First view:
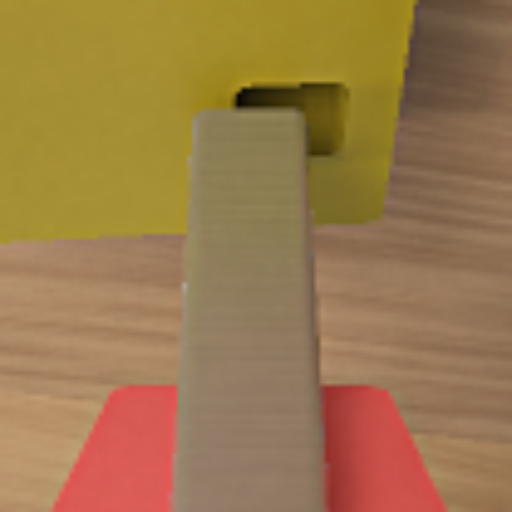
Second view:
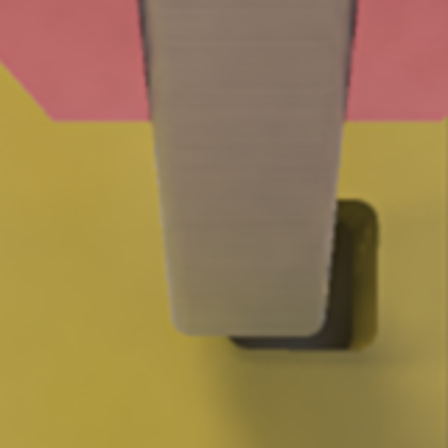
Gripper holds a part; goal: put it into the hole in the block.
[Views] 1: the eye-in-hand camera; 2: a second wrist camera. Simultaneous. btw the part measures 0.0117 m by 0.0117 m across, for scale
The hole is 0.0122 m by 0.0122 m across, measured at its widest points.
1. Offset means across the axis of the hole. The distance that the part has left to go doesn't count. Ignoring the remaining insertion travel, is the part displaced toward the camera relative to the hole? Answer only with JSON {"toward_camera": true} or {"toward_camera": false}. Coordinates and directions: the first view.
{"toward_camera": true}
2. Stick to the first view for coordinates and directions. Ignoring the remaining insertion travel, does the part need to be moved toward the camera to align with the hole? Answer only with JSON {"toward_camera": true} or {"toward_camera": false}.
{"toward_camera": false}
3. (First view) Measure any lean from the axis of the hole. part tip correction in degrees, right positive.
-3
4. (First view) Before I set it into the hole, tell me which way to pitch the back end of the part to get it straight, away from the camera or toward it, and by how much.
Away from the camera by 17°
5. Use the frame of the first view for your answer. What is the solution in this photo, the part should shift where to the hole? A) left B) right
B
